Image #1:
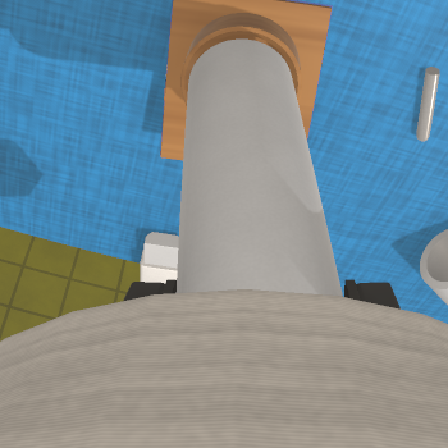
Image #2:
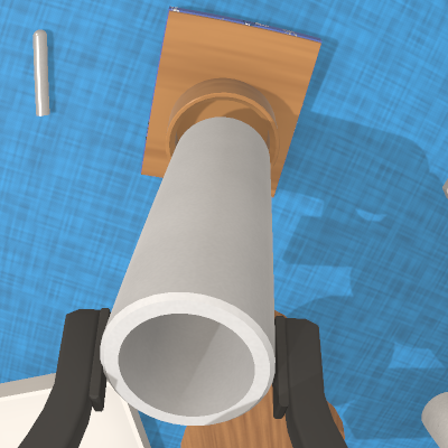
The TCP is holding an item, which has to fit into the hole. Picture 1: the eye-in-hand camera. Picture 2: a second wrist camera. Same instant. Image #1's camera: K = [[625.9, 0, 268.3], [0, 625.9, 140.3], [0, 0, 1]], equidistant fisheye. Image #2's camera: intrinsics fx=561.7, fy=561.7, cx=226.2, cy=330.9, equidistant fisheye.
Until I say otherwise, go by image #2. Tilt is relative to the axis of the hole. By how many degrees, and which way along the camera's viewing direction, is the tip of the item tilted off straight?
6° away from the camera
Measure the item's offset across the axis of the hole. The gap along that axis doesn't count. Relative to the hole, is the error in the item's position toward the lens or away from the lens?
Away from the lens
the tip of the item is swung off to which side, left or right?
right
